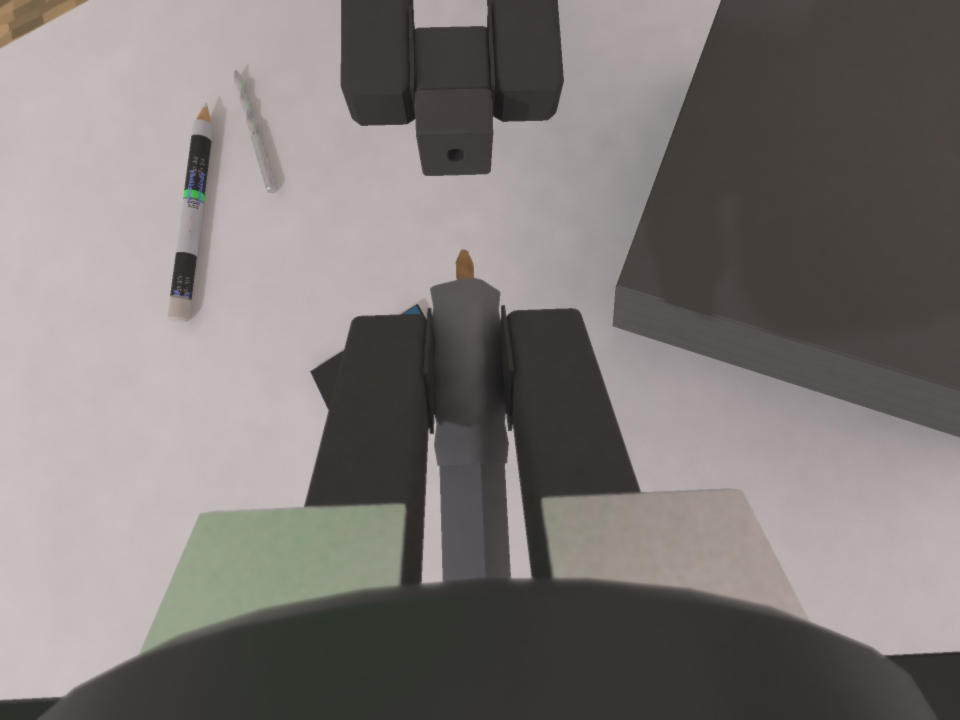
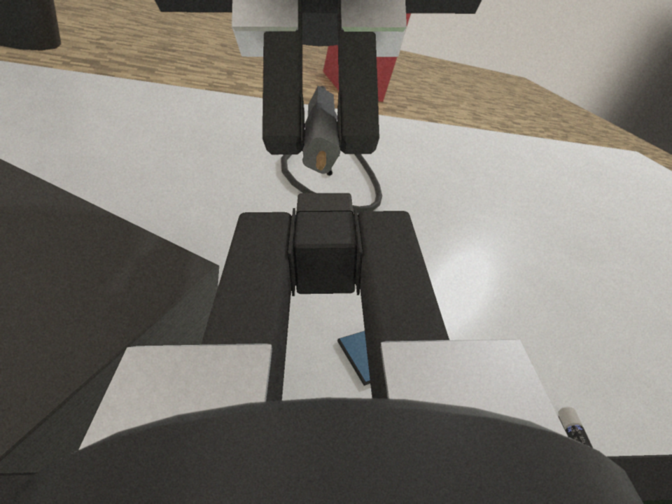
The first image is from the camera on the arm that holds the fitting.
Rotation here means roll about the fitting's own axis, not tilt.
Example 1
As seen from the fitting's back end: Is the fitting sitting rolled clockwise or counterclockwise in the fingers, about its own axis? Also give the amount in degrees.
29 degrees counterclockwise
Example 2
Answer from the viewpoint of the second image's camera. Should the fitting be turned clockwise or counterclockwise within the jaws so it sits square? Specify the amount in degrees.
29 degrees counterclockwise
